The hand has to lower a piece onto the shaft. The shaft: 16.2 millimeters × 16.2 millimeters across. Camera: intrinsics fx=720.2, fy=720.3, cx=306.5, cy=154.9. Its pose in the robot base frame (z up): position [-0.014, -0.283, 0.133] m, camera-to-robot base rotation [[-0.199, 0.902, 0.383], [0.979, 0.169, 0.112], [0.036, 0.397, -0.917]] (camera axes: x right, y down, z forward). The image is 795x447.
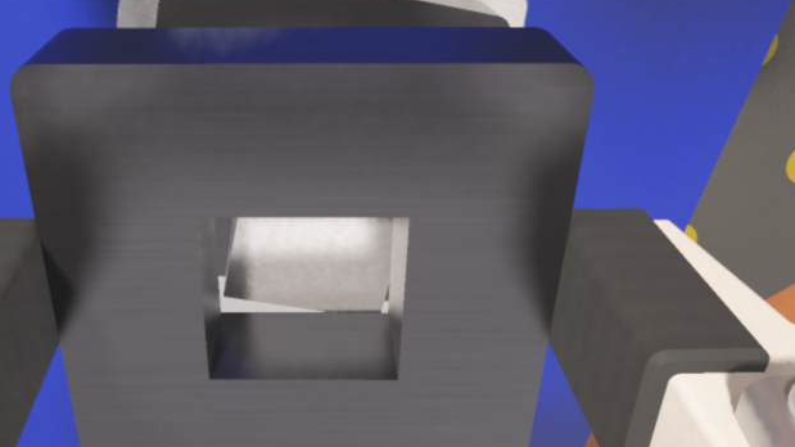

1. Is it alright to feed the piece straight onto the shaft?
Not yet. Swing the piece's tail end 3° right and 3° toward the camera, pivoting on its leading end. Twist it 12° clockwise, as seen from its tail end. Shift the piece 1 mm right and 1 mm away from the camera. Then push it straight on.
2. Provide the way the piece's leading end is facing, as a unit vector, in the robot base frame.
[-0.06, 0.03, -1.00]
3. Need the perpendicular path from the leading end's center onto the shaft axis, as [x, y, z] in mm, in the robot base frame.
[0.7, 1.6, 0.0]
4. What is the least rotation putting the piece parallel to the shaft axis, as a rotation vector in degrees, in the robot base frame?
[-2, -3, 0]
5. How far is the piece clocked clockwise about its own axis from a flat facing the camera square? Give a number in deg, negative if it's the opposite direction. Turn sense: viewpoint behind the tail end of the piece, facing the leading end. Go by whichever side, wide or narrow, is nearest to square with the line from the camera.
-1
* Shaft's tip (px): (318, 240)
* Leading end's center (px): (303, 241)
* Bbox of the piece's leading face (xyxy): [47, 25, 558, 406]
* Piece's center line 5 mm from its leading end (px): (303, 273)
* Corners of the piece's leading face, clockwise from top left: (47, 26), (558, 25), (499, 406), (110, 405)
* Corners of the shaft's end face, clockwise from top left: (250, 151), (419, 180), (378, 319), (223, 296)
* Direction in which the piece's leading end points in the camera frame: [0.01, -0.44, 0.90]
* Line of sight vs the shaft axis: 30°
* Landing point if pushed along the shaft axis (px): (303, 231)
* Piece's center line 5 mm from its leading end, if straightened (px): (305, 270)
